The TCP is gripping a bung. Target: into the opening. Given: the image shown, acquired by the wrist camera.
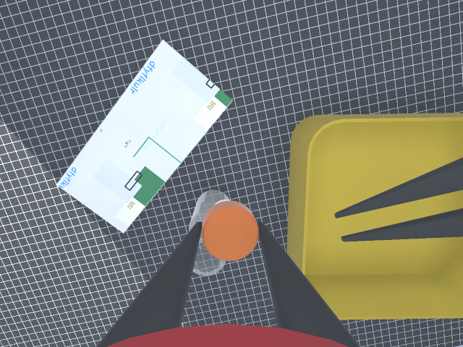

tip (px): (225, 213)
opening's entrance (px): (205, 257)
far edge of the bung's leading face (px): (223, 226)
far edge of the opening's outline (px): (203, 272)
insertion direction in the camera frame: [0.00, -0.24, 0.97]
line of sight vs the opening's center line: 30°
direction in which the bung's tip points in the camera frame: [-0.10, -0.18, 0.98]
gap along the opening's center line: 3 mm
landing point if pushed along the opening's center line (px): (225, 211)
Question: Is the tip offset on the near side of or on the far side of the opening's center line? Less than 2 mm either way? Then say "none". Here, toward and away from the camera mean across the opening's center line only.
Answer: near side
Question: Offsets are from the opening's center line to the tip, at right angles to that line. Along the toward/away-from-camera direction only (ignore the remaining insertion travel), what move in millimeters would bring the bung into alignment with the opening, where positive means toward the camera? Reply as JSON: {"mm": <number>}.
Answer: {"mm": -35}
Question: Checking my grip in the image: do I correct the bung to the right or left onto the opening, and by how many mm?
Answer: Left, 10 mm
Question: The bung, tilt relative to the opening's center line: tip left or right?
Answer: left
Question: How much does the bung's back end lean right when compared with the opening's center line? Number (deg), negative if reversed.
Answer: 5
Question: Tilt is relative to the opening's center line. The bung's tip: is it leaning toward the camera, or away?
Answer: away
